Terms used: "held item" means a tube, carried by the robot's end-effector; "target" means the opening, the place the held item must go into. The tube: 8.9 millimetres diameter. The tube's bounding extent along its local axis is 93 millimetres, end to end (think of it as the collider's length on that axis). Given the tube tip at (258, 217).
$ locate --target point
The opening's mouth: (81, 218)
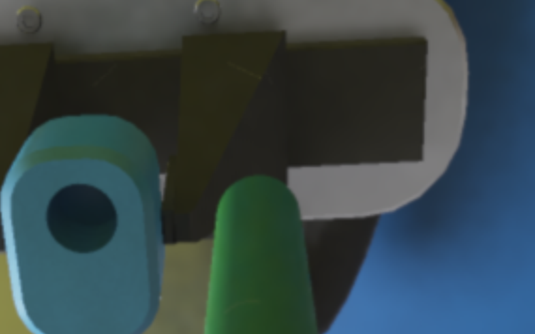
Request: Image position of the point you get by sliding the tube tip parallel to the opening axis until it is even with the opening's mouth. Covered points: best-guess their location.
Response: (252, 148)
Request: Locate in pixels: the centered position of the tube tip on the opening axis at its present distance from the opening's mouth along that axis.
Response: (55, 298)
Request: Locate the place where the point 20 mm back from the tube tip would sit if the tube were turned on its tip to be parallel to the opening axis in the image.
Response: (264, 284)
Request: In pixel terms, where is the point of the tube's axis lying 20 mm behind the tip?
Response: (259, 272)
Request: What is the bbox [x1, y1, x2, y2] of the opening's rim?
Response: [46, 183, 117, 253]
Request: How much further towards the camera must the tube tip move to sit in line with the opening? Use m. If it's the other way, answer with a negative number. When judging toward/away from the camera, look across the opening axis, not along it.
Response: -0.0127
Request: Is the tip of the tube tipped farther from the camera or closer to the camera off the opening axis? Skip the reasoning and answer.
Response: farther
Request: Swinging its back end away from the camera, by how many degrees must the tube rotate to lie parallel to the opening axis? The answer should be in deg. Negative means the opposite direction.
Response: +3
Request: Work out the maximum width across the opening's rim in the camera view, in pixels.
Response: 73
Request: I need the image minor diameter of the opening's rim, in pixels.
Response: 68
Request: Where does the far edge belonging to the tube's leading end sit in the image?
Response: (251, 257)
